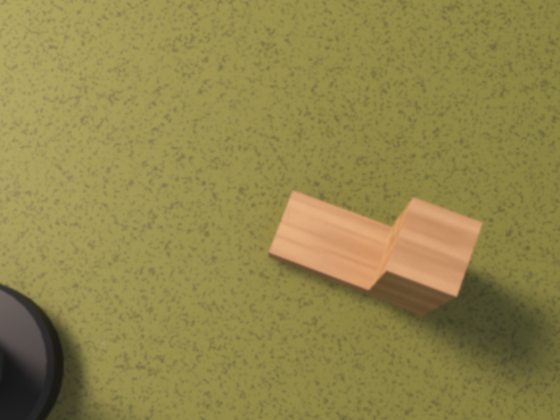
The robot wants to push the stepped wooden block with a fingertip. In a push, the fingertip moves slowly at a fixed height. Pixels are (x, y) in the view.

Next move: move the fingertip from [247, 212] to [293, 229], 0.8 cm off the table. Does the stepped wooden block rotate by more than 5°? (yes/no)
no
